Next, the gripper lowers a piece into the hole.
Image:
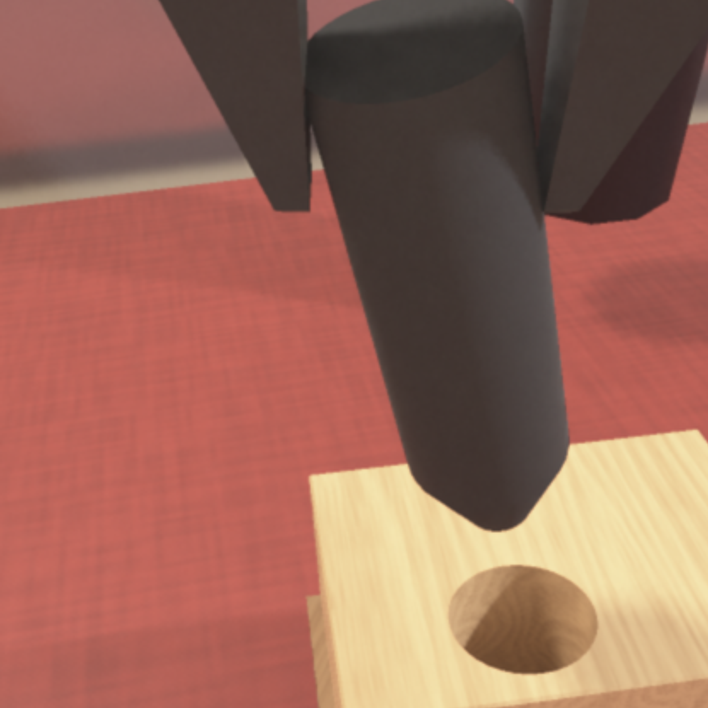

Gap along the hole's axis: 28.0 mm

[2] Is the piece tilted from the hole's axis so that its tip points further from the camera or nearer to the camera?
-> Further

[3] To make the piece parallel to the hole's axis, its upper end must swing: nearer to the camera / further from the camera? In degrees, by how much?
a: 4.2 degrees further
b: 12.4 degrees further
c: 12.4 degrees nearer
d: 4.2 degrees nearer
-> b
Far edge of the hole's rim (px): (523, 565)
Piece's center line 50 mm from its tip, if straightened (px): (507, 258)
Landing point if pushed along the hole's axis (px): (494, 614)
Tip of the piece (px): (498, 505)

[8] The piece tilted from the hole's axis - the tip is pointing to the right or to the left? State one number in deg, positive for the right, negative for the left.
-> 7.9

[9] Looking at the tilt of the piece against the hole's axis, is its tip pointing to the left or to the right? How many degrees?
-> Right, 7.9 degrees
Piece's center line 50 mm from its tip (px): (457, 299)
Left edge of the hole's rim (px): (448, 610)
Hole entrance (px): (522, 616)
